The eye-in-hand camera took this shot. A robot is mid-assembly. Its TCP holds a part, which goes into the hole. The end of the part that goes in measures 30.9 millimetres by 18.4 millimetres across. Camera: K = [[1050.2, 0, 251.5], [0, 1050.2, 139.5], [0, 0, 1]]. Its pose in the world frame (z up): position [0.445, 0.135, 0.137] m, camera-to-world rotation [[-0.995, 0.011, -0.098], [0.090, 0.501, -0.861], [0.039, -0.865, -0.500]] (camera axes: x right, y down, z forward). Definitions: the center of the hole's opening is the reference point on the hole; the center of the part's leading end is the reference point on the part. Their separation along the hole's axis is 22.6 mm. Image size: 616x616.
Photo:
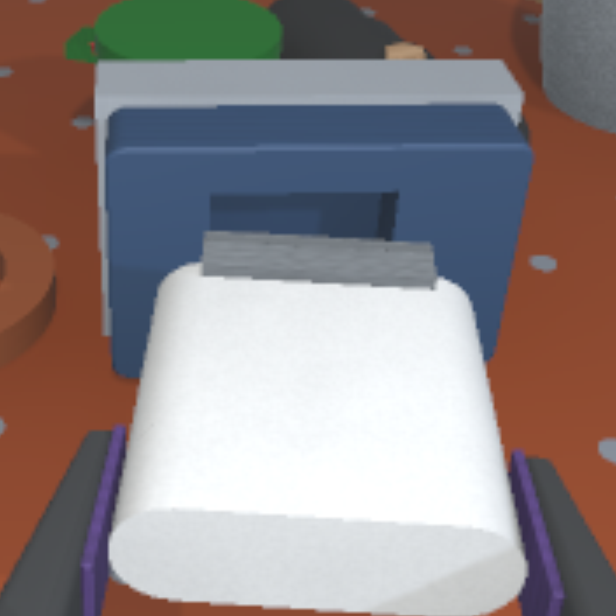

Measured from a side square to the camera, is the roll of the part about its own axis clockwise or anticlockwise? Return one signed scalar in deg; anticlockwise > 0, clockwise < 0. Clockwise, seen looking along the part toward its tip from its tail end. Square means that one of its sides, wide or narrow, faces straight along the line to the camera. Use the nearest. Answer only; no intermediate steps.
-4
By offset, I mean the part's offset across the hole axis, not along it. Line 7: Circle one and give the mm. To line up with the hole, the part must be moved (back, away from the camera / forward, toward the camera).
Back, away from the camera, 13 mm
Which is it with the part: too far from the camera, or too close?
Too close to the camera, 13 mm.
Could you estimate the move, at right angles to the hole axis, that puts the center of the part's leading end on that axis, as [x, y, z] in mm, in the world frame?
[-2.1, 0.0, -12.4]
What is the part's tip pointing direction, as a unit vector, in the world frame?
[-0.13, -0.99, 0.01]
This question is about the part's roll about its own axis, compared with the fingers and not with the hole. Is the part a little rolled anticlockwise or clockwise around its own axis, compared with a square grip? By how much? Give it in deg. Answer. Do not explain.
0 deg
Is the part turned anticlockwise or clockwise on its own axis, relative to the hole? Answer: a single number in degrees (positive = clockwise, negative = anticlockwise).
0
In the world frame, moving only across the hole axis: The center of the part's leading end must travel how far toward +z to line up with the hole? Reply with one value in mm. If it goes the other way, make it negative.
-12
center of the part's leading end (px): [313, 261]
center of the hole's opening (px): [302, 240]
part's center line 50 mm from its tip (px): [315, 547]
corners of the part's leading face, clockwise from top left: [262, 233], [368, 239], [362, 289], [259, 283]
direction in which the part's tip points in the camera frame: [0.04, -0.50, 0.86]
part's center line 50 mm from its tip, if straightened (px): [379, 545]
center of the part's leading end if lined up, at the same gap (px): [321, 326]
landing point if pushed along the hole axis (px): [294, 179]
